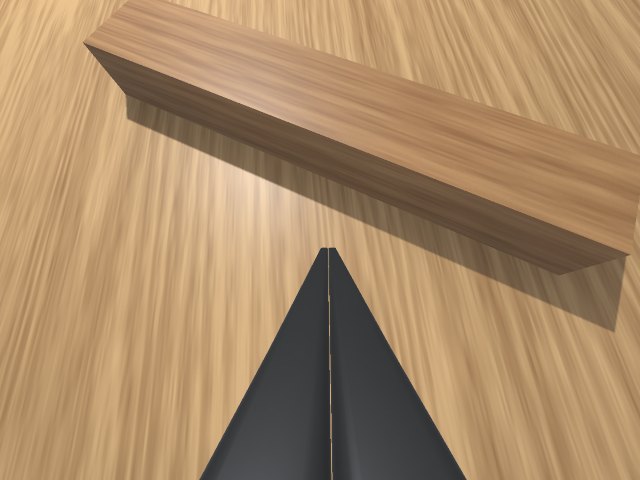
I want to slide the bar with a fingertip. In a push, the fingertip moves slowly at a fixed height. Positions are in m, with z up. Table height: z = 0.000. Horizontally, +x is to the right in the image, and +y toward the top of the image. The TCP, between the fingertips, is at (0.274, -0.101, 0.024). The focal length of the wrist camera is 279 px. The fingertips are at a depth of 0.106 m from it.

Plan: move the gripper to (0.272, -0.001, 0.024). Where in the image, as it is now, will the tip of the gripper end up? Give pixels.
(321, 66)

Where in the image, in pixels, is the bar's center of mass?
(326, 118)

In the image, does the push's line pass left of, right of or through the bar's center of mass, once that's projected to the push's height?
Through it

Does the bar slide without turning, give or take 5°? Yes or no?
Yes

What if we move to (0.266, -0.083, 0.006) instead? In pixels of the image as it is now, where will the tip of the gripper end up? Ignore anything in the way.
(310, 231)

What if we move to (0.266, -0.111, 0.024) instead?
(306, 282)

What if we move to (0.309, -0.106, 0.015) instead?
(416, 275)
